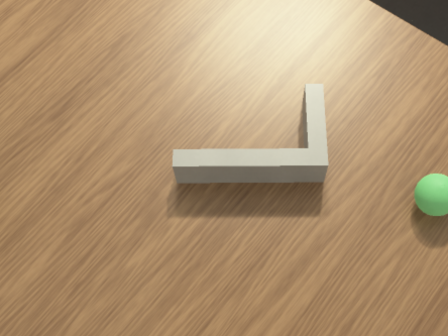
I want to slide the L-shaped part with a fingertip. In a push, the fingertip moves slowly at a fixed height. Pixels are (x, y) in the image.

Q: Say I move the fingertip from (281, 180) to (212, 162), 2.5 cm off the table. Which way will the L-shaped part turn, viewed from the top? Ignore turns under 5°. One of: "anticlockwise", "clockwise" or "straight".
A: clockwise
